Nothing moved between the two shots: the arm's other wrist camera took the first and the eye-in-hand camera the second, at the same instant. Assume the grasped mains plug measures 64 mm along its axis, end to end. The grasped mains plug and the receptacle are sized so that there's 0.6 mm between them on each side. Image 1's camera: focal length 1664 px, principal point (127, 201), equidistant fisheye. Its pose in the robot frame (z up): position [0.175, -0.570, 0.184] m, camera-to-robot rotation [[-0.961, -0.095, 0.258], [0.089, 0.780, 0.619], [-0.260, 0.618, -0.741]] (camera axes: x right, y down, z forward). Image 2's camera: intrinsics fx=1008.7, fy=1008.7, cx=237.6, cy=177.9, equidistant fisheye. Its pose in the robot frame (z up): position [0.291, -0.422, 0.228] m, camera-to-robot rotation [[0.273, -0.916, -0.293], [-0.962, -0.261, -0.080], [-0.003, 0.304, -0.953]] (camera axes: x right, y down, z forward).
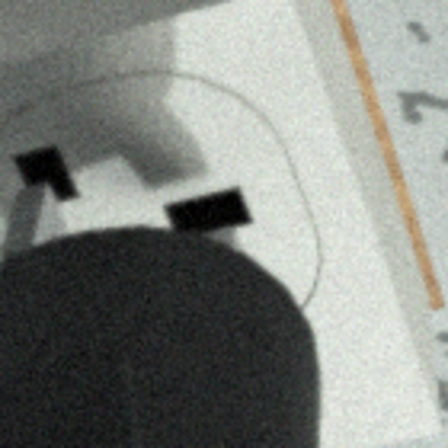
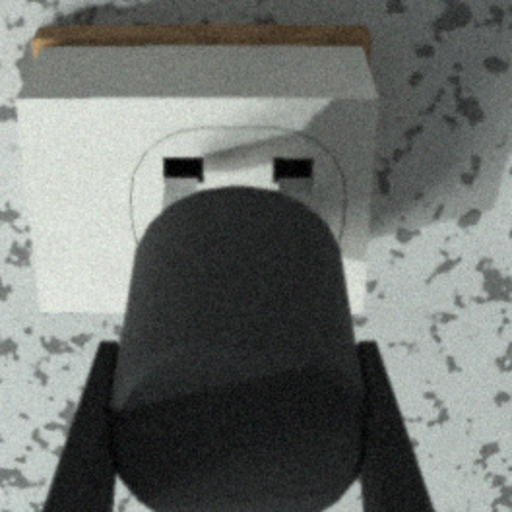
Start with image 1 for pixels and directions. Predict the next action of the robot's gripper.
It's lined up and straight, so guide it straight in.
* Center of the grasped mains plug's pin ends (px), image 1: (149, 258)
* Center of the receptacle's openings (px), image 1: (150, 228)
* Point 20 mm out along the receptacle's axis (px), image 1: (137, 333)
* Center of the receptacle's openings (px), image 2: (238, 211)
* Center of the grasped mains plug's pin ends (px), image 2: (238, 228)
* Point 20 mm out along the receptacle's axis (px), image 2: (237, 265)
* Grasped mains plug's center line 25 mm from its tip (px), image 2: (238, 299)
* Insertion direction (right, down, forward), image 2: [0.00, -0.48, 0.88]
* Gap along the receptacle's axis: 6.1 mm
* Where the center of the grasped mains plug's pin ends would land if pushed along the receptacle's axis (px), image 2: (238, 212)
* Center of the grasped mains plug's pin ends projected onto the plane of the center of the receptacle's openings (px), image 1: (152, 228)

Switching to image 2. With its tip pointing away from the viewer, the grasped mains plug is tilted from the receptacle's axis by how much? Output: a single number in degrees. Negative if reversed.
1
